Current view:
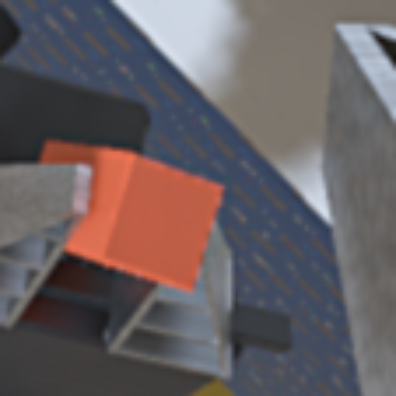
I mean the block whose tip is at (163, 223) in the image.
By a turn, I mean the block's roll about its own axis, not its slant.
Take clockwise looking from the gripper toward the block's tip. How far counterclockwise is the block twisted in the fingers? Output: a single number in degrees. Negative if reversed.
4
